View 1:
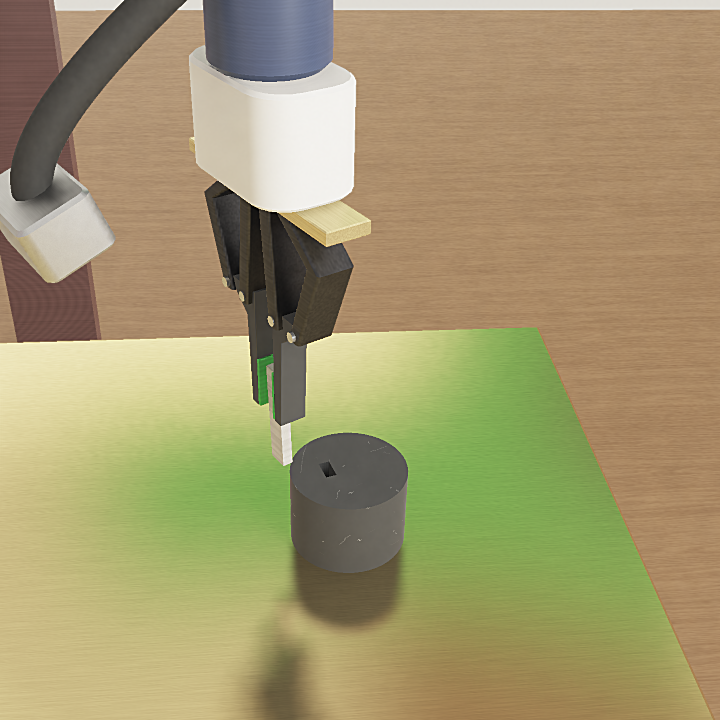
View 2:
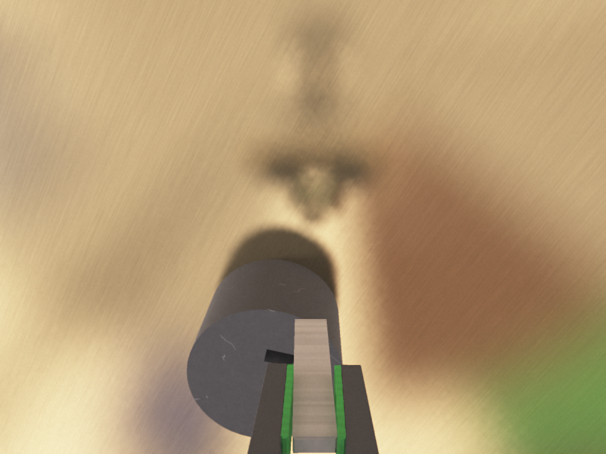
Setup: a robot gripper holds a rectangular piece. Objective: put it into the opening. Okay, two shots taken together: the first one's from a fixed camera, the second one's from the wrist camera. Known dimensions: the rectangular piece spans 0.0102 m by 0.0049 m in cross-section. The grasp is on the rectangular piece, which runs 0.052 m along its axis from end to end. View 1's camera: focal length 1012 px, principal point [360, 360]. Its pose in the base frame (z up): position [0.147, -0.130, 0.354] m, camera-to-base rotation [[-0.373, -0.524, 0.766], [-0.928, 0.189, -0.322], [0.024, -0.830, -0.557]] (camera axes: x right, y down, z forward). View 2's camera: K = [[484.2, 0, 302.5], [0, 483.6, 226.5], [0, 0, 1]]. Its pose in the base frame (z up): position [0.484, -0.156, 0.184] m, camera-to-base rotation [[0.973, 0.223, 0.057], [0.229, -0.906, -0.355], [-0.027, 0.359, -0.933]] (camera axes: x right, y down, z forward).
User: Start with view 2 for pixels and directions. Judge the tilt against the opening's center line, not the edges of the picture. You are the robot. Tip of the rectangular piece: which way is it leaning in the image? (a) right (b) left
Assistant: b
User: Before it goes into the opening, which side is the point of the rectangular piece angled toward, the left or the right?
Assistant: It's angled toward the left.
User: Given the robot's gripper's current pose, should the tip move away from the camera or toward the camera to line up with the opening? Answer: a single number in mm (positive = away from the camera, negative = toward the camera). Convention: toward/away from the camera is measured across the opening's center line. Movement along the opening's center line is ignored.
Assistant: +19.2
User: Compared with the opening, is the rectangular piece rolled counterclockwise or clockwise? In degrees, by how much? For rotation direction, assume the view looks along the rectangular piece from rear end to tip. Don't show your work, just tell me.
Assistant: counterclockwise, 13°
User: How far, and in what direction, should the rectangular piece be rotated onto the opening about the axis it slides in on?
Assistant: 13 degrees clockwise
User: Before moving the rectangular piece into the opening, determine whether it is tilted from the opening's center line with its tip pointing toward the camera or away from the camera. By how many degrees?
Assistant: away, 1°
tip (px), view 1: [282, 459]
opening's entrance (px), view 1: [327, 469]
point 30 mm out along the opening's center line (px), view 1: [327, 419]
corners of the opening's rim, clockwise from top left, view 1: [318, 463], [328, 461], [336, 474], [326, 477]
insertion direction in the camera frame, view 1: [-0.02, 0.83, 0.56]
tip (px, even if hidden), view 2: [310, 324]
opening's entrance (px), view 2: [279, 358]
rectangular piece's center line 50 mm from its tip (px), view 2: [314, 441]
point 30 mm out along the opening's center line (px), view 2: [272, 420]
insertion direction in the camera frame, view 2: [0.03, -0.36, 0.93]
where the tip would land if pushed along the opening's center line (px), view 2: [310, 313]
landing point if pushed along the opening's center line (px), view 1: [282, 470]
